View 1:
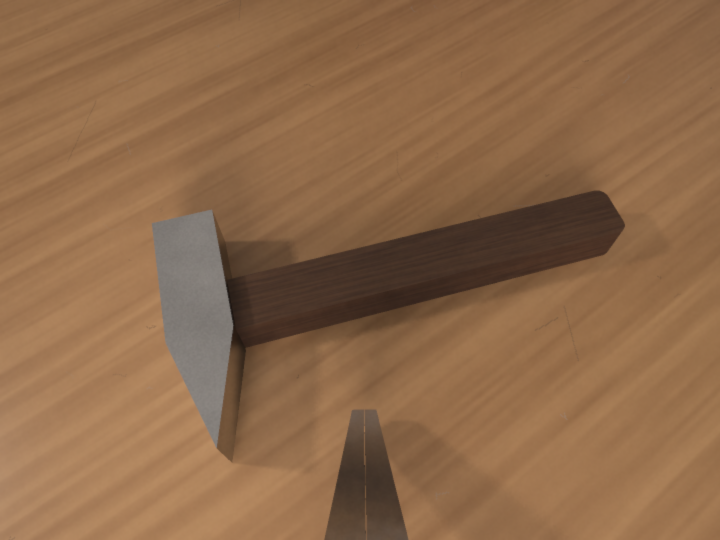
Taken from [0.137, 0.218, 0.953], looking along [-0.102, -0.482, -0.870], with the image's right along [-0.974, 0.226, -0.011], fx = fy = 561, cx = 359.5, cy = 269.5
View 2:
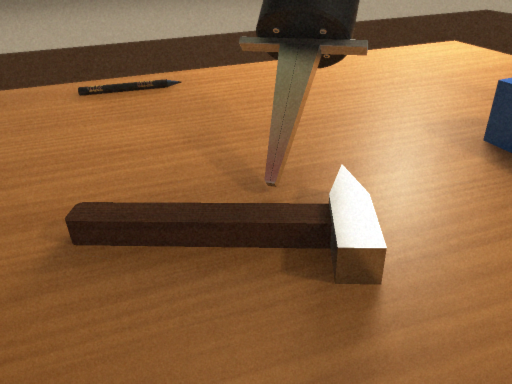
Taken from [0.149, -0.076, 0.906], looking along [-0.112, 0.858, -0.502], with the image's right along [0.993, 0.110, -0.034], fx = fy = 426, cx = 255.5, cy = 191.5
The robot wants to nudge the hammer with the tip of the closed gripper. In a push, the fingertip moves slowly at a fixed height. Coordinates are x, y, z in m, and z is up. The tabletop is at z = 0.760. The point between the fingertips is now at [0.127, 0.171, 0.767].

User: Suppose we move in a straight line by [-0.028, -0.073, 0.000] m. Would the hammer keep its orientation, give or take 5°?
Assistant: No
